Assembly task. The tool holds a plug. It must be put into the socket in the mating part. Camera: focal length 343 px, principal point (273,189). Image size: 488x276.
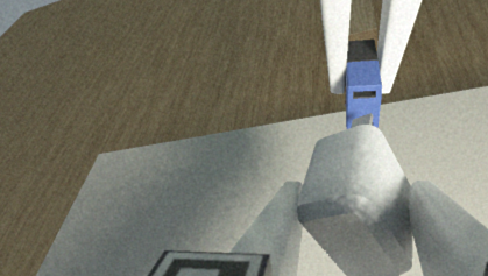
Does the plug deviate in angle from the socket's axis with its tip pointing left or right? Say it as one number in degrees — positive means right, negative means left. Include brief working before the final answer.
Tip at (371,132)
30 mm back along its center line: (360,200)
If it were straight, that would be at (378,201)
The difference has a component of 18.0 px left
At about 3.84 px/mm, that's 18.0 / 3.84 = 4.7 mm
Its rear end leans asin(4.7 / 30) = 9° that way, so its tip points right
So: 9
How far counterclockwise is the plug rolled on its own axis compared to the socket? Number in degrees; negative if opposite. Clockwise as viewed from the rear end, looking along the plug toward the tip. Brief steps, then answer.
Across its tip, its midline runs from (362,135) to (380,129)
Matched to the socket, that would run from (361,131) to (381,132)
So it's rolled about 28° counterclockwise
So: 28
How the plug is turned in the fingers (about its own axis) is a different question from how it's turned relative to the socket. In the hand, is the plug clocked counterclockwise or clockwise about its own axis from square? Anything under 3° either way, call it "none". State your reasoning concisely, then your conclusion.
Across its tip, its midline runs from (362,135) to (380,129)
Square in the fingers, that would run from (361,131) to (381,132)
So it's rolled about 28° counterclockwise
So: counterclockwise
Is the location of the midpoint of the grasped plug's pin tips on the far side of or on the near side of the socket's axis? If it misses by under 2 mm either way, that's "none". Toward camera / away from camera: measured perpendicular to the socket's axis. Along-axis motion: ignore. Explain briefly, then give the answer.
Tip at (371,132), socket at (363,110)
Gap along the axis ≈ 11.5 mm
Pushed straight in, it lands at (369,111)
Its miss has a component of 1.9 px to the far side
Scale that way ≈ 2.4 px/mm
Offset = 1.9 / 2.4 = 0.8 mm
So: none
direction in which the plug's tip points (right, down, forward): [0.28, -0.73, 0.63]
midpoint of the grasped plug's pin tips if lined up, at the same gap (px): (365,131)
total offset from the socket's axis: 2.0 mm
